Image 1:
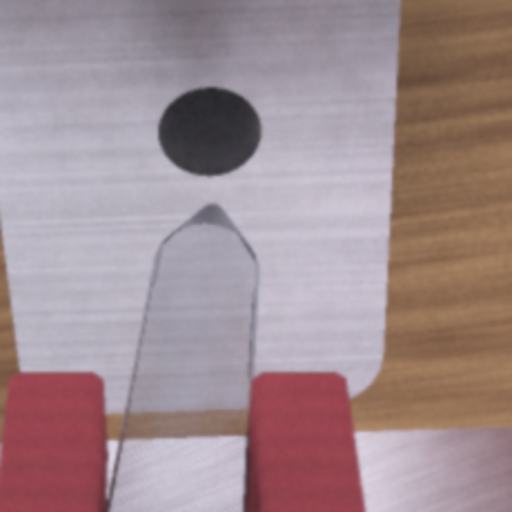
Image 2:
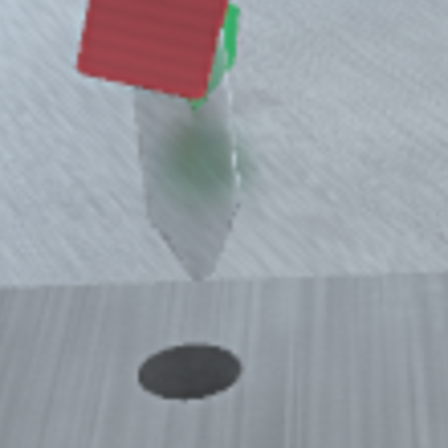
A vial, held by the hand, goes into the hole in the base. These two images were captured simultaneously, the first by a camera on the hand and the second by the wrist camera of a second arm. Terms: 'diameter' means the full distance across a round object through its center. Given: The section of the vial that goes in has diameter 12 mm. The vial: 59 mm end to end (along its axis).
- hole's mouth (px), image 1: (209, 132)
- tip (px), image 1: (212, 213)
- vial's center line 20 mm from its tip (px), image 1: (199, 323)
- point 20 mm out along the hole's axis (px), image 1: (216, 222)
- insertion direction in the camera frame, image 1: [0.00, -0.41, 0.91]
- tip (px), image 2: (200, 273)
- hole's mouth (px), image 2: (189, 371)
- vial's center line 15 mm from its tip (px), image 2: (189, 176)
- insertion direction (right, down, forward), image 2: [0.03, 0.91, 0.40]
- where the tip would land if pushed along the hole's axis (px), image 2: (208, 371)
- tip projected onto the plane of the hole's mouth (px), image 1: (208, 148)
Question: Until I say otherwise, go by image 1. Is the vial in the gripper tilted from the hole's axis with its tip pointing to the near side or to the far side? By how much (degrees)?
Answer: 1° to the far side
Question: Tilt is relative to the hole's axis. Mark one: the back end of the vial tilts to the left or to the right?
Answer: left
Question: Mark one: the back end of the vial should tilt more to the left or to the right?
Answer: right
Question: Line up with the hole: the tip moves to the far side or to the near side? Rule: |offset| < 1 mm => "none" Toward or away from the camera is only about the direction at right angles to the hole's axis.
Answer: near side
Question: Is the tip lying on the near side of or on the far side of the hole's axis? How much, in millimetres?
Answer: 2.4 mm to the far side
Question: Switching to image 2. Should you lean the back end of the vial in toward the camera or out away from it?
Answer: away
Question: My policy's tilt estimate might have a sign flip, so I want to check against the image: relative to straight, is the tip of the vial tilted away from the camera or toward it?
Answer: The tip is tilted away from the camera.
